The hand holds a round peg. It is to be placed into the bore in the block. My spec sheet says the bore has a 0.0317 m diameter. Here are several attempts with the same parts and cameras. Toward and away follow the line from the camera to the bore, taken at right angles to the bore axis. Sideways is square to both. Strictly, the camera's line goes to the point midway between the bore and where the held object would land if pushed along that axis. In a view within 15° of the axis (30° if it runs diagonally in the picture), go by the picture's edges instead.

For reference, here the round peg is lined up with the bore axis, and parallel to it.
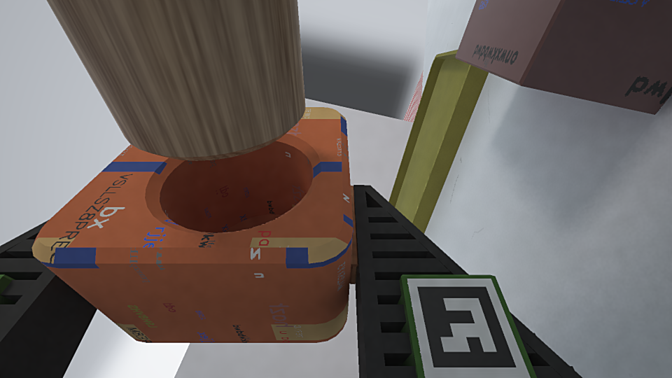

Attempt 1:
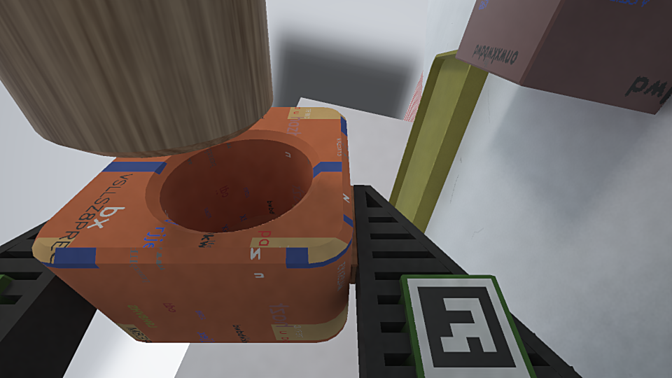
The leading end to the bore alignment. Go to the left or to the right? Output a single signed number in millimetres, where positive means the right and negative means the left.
7
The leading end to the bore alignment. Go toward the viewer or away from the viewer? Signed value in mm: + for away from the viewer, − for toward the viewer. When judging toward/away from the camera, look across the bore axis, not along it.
4
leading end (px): [173, 112]
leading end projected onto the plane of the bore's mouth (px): [206, 191]
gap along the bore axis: 16 mm

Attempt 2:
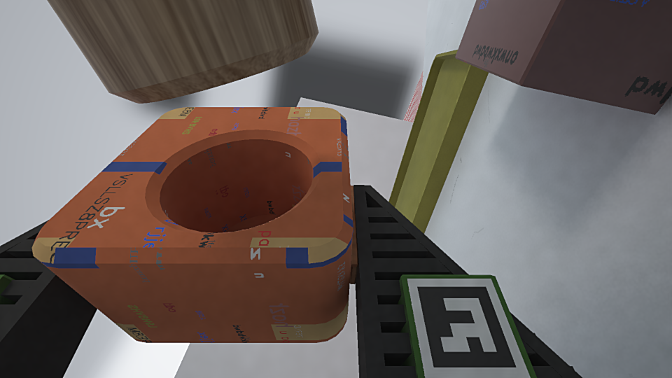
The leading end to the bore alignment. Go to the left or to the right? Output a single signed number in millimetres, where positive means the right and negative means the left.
-2
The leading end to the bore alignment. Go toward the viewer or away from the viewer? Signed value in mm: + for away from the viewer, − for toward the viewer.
4
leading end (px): [227, 72]
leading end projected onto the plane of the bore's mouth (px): [253, 178]
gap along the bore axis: 21 mm

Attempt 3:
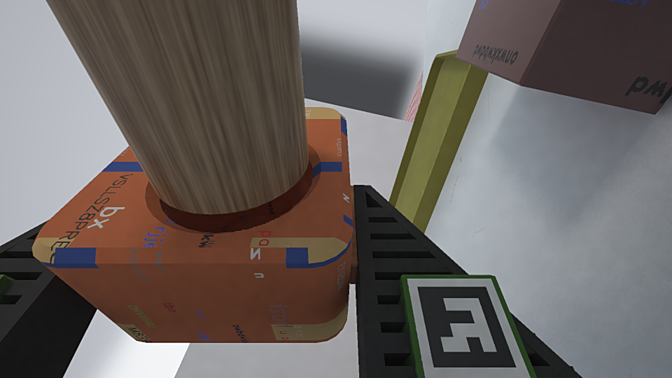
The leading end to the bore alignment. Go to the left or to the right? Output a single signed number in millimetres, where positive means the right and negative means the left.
0
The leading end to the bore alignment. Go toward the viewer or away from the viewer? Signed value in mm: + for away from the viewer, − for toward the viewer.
0
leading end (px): [237, 169]
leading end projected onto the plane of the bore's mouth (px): [237, 169]
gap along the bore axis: 0 mm

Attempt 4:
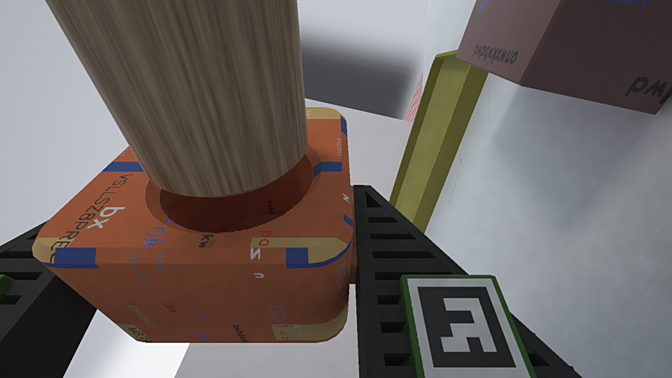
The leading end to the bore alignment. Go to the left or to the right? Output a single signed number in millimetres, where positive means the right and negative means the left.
0
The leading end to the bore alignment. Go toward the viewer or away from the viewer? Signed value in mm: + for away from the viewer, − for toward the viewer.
0
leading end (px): [233, 153]
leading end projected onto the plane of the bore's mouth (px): [238, 170]
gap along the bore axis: 4 mm

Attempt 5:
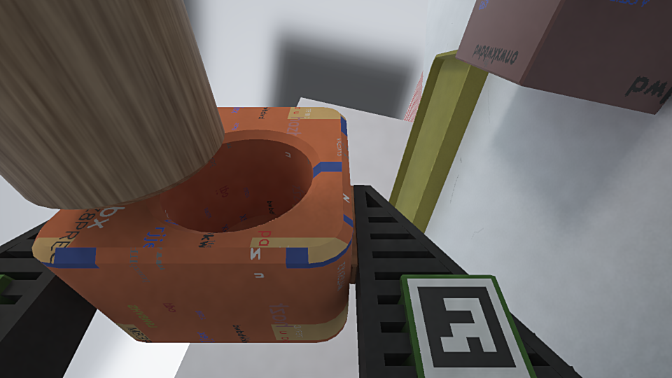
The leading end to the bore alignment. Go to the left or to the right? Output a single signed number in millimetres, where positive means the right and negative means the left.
15
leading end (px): [139, 156]
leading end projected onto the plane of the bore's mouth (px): [156, 187]
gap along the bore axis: 7 mm

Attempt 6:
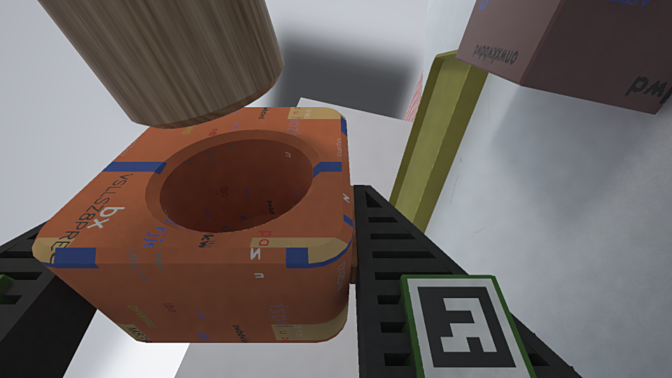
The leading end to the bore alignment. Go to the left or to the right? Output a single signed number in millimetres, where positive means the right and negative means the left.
0
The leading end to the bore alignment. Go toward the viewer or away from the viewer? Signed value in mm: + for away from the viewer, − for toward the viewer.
-8
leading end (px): [214, 93]
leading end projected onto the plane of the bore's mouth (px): [231, 151]
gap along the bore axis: 14 mm
